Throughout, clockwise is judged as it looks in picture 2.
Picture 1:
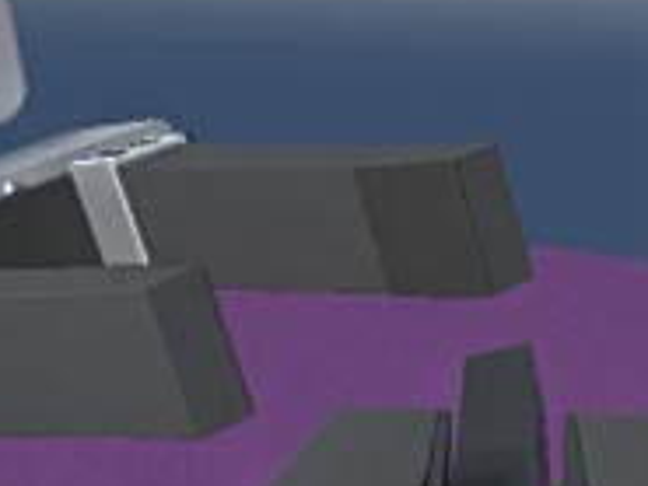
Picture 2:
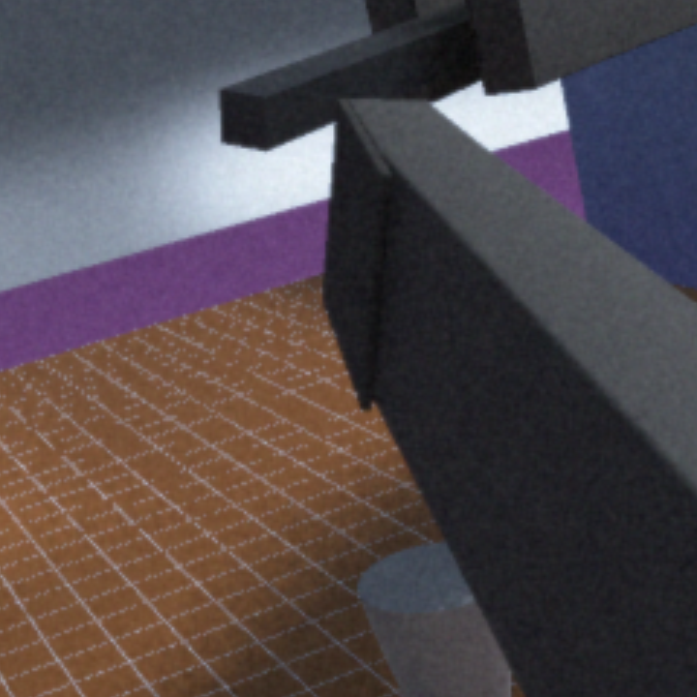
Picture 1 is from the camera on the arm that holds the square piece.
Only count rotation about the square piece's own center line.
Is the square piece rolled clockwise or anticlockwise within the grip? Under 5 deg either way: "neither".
Clockwise
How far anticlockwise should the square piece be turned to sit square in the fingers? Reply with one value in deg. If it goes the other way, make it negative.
15
